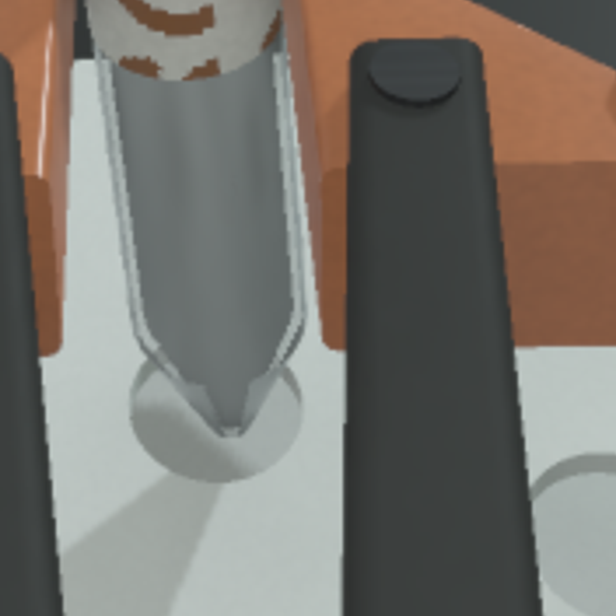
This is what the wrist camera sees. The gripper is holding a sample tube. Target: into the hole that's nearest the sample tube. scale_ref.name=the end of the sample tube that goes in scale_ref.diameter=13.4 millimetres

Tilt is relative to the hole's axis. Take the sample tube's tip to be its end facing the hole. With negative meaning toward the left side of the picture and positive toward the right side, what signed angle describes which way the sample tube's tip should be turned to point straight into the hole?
-3°

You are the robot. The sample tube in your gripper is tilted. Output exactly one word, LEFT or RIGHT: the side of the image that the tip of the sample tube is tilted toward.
RIGHT

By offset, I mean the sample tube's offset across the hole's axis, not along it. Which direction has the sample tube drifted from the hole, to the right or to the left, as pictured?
It has drifted to the right.

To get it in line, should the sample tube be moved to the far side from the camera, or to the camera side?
To the far side from the camera, 3.0 mm.

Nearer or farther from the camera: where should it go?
farther

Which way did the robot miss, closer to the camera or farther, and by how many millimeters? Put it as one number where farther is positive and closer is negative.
-3.0 mm
